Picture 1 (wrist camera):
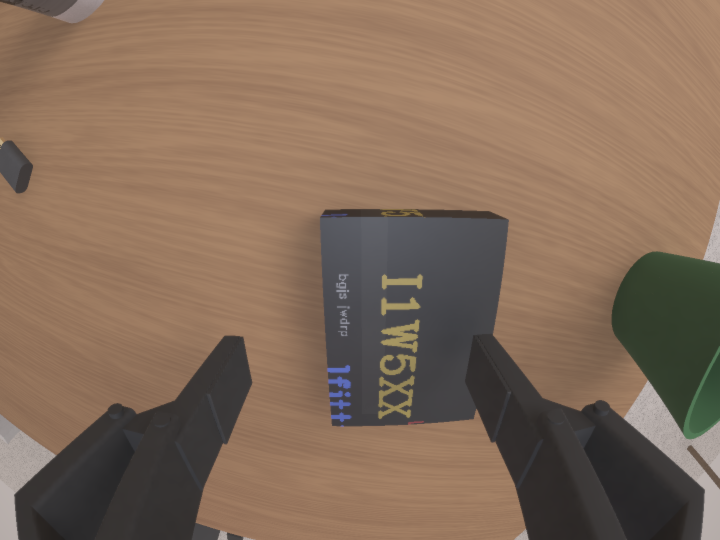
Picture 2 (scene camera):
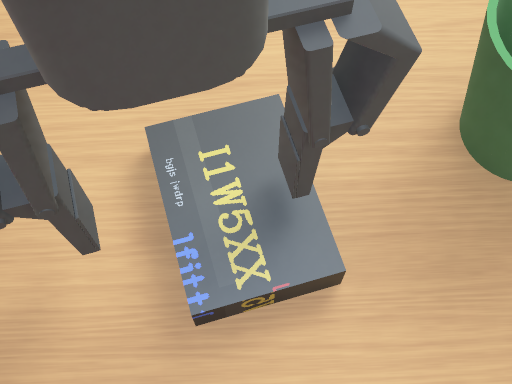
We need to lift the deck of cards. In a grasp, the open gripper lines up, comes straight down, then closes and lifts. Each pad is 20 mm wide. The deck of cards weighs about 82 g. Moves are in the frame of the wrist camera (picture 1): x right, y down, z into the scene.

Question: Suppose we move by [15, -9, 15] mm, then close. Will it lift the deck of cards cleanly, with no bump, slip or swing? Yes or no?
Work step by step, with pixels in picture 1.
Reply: Open fingertips: [297, 328] and [492, 324]
Their height above the table: 11 mm
Way in: clear.
The fingers overlap it by 7 mm from their tips.
Width at the pads: 63 mm
Once gripped, the pads press on it head-on.
Weight: about 82 g
Center of mass: [409, 327], 1 mm horizontally from the middle of where it's gripped
The pads can hold that.
Answer: Yes

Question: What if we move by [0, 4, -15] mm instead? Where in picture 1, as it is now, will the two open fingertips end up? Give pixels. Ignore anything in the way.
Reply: [234, 384] and [482, 382]
